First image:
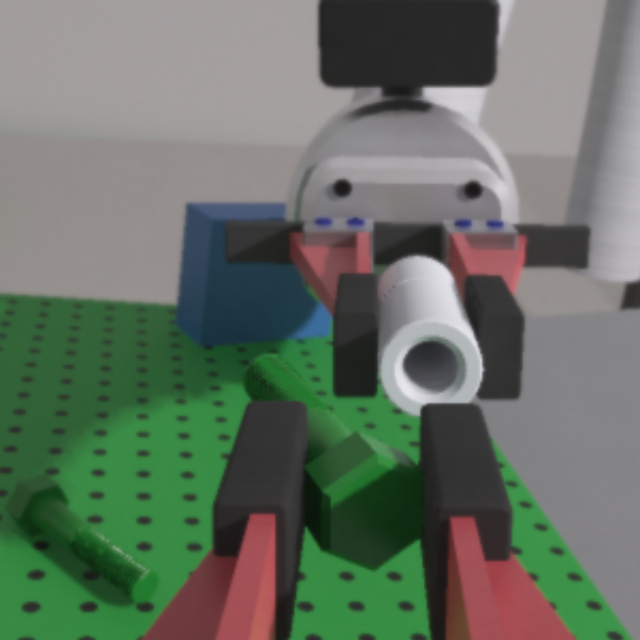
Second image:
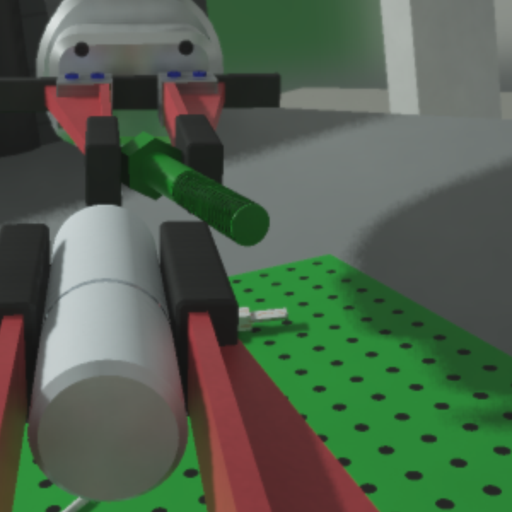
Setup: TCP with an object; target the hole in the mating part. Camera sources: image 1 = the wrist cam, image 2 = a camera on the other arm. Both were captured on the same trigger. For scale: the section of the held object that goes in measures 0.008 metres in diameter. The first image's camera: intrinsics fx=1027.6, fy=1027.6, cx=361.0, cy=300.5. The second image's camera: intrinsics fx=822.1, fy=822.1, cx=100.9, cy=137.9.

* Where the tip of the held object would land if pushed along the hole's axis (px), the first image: (272, 361)
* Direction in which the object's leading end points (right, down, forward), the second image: [0.34, 0.20, -0.92]
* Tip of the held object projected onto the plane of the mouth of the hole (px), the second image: (260, 243)
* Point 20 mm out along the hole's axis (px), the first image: (438, 413)
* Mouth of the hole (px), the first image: (430, 370)
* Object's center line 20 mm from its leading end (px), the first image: (304, 423)
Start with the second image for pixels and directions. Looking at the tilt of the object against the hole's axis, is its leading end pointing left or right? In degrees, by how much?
19° right
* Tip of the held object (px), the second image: (251, 225)
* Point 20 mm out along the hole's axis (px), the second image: (104, 212)
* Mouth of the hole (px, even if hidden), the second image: (104, 252)
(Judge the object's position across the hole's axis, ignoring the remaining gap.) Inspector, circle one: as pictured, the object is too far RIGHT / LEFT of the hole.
Right
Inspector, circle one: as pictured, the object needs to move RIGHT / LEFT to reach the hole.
Left
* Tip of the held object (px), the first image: (267, 377)
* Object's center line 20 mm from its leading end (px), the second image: (199, 195)
